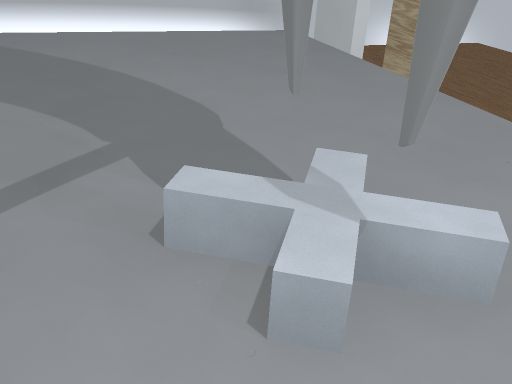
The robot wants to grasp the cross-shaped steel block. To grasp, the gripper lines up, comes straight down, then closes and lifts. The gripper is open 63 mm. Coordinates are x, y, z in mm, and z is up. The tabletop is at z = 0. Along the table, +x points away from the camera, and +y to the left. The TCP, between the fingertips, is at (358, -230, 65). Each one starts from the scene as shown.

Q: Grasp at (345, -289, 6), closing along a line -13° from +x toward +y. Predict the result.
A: It swings in the fingers, since they grip too far from its center of mass.

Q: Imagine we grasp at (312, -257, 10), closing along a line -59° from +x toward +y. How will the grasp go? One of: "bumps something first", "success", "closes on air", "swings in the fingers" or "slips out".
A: bumps something first

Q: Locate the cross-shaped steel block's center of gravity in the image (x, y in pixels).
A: (326, 229)

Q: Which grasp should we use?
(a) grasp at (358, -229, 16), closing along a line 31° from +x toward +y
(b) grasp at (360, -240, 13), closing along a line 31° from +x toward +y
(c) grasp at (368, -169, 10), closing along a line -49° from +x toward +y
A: (a)

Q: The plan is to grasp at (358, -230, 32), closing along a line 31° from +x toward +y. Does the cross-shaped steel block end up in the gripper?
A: No
